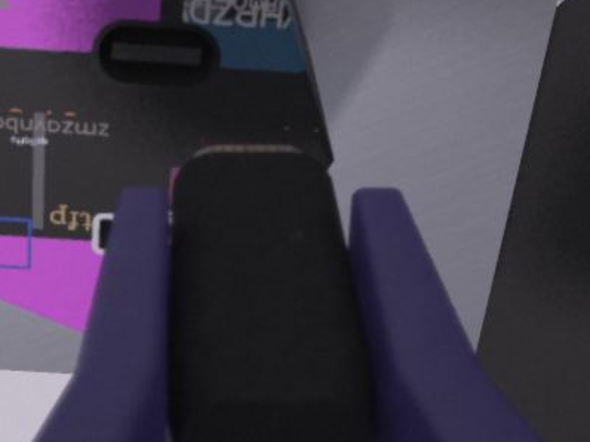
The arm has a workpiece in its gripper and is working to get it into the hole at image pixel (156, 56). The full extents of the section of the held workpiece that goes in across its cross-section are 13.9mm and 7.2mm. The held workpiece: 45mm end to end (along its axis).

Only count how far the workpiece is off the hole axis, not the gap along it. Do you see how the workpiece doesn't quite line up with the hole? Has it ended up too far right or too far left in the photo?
It's ended up too far right.

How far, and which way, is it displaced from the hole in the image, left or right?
11 mm right

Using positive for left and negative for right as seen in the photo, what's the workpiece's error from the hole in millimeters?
-11 mm

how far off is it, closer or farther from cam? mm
farther, 5 mm

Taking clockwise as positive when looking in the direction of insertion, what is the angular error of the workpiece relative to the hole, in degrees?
-4°

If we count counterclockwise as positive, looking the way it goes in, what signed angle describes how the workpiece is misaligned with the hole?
4°

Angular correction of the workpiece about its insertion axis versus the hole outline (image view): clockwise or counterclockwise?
clockwise
